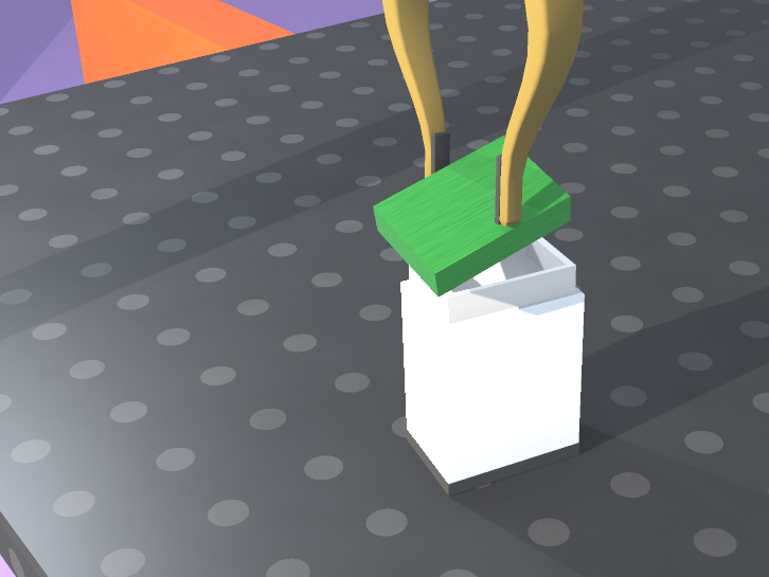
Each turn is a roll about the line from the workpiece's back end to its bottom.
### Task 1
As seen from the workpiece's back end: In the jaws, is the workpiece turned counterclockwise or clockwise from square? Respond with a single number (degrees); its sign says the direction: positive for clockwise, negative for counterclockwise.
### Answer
+7

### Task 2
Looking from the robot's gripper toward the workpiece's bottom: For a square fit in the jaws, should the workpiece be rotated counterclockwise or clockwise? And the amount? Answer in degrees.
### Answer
7 degrees counterclockwise

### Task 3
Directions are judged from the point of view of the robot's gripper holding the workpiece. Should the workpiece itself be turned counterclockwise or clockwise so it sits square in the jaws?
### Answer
Counterclockwise

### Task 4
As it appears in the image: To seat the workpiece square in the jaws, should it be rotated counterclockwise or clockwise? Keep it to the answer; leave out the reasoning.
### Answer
Counterclockwise
